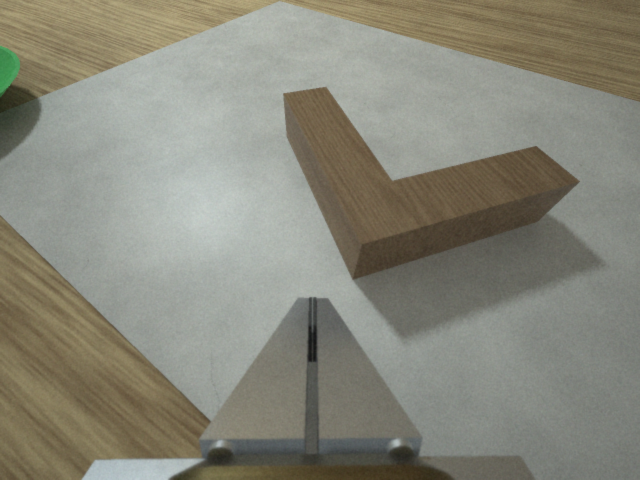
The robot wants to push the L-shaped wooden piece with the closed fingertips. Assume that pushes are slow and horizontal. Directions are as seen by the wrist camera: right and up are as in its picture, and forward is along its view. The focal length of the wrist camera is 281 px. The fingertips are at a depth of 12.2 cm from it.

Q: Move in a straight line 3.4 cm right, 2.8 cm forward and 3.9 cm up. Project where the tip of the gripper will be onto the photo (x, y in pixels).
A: (378, 228)

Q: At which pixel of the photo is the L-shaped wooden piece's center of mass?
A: (391, 183)

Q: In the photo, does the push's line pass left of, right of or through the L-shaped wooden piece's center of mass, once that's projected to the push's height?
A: Right of it

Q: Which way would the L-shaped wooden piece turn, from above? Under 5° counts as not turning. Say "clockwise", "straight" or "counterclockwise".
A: counterclockwise

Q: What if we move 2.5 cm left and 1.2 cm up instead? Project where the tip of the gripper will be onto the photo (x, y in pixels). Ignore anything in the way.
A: (256, 286)

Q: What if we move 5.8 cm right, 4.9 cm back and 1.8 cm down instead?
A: (530, 432)
